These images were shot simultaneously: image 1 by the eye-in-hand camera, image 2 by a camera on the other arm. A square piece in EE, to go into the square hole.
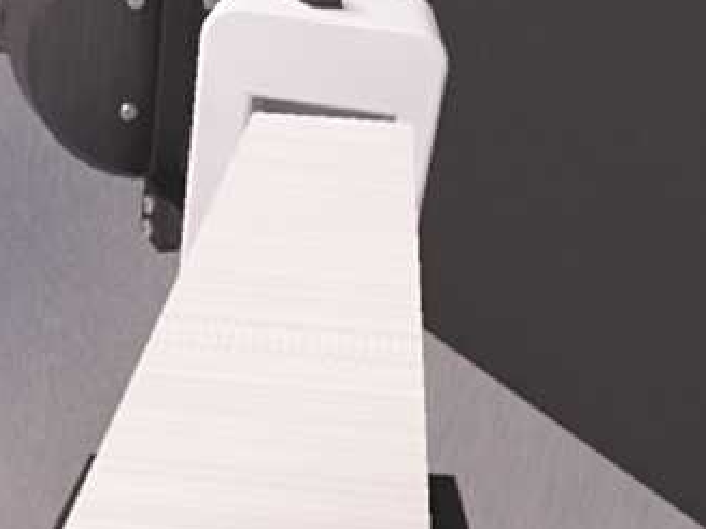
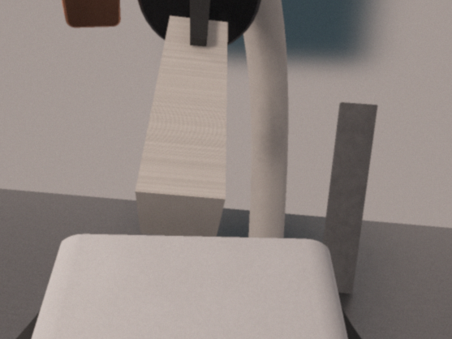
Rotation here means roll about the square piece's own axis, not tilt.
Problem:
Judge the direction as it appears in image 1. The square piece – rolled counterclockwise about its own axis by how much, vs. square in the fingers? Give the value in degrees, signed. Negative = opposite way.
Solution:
0
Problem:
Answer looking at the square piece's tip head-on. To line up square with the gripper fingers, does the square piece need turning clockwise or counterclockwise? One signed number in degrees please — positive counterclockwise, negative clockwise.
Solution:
0
